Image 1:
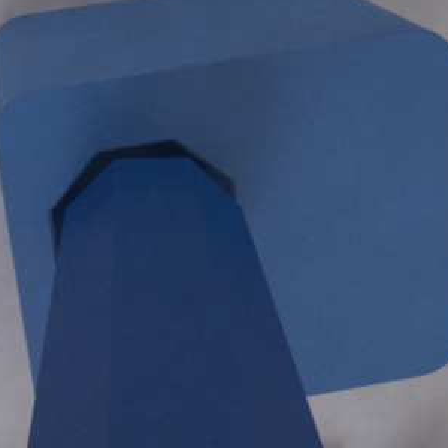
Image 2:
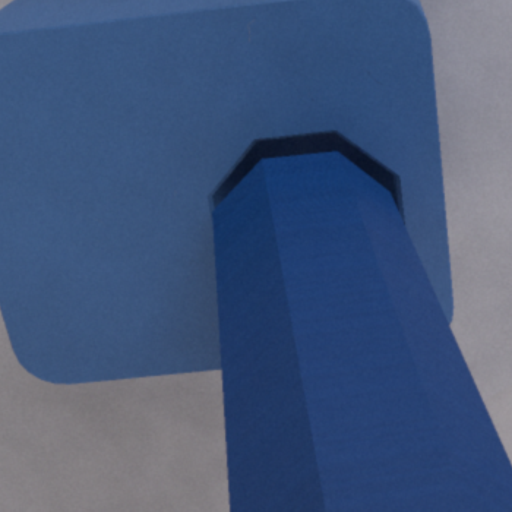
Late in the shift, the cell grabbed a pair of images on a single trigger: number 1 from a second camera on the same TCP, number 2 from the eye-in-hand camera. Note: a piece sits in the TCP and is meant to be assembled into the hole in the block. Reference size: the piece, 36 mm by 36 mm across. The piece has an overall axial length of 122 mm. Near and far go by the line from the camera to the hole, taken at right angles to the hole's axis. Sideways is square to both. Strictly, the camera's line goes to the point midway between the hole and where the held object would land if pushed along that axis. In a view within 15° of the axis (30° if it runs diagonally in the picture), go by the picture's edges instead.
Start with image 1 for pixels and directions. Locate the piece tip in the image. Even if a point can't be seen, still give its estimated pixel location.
(153, 238)
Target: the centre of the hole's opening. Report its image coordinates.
(146, 231)
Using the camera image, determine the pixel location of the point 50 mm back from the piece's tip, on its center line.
(165, 382)
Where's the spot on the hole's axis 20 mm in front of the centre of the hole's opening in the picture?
(166, 281)
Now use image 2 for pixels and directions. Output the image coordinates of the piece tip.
(303, 230)
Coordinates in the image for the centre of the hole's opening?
(308, 221)
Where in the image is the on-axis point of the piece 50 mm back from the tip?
(345, 408)
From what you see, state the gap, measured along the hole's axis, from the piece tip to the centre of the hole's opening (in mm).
3.2 mm
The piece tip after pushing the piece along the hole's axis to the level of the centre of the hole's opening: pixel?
(303, 222)
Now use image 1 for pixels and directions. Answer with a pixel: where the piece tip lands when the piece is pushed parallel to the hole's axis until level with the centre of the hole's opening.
(150, 231)
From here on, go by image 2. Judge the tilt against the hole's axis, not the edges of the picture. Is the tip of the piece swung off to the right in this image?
No.
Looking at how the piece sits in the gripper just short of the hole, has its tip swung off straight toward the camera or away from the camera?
Its tip has swung 2° toward the camera.
